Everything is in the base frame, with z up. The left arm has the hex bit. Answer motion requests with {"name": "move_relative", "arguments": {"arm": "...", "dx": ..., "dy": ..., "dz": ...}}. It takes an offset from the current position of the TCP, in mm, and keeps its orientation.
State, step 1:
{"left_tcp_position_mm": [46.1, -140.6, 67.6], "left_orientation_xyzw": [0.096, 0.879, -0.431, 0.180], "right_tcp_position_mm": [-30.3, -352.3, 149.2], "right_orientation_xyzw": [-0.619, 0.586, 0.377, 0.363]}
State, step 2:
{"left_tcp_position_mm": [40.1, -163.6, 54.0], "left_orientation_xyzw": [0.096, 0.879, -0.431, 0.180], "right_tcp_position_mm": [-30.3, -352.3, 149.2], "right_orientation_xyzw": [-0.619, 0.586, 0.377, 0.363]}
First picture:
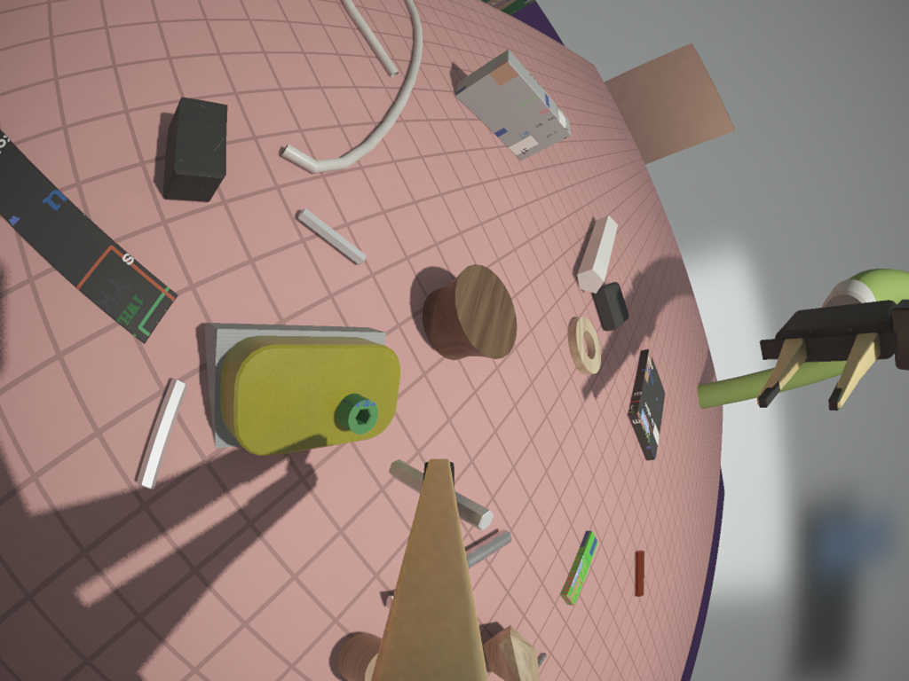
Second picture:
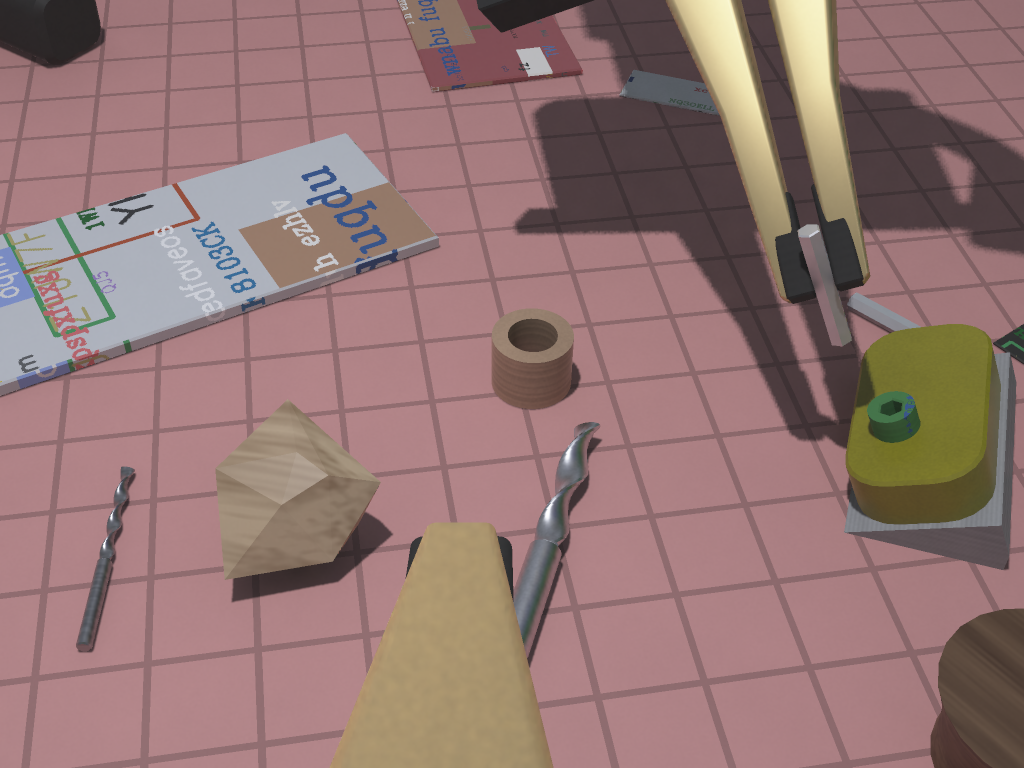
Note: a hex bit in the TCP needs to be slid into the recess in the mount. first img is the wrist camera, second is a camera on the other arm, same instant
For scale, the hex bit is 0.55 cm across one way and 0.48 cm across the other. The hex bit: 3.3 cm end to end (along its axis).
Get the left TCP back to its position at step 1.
{"name": "move_relative", "arguments": {"arm": "left", "dx": 6.0, "dy": 23.0, "dz": 13.6}}
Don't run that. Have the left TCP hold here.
{"name": "move_relative", "arguments": {"arm": "left", "dx": 0.0, "dy": 0.0, "dz": 0.0}}
